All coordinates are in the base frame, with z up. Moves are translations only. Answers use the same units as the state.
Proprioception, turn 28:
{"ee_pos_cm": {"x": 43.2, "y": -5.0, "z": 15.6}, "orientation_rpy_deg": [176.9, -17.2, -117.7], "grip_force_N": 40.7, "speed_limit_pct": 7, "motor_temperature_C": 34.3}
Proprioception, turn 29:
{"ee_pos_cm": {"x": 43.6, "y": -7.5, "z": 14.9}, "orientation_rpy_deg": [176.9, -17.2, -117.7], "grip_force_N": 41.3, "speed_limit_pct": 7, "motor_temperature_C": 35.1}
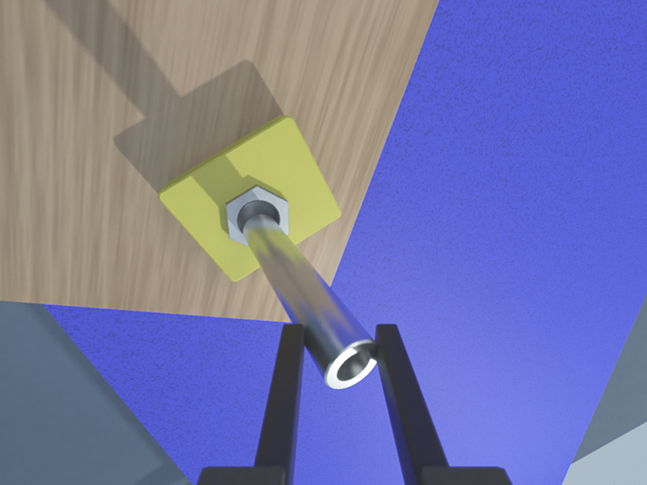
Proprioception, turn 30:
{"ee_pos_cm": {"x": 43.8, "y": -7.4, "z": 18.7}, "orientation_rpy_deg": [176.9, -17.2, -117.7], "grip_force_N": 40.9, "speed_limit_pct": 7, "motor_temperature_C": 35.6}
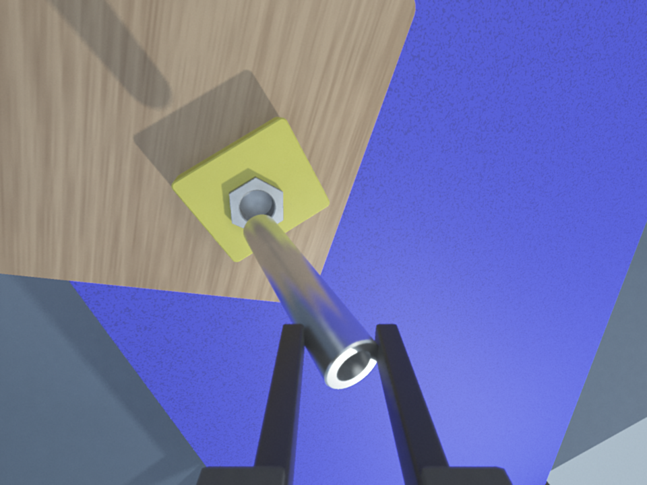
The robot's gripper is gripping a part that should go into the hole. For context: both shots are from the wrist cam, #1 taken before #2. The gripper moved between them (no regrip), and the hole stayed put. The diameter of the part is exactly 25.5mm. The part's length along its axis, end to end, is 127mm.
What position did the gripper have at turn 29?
{"x": 43.6, "y": -7.5, "z": 14.9}
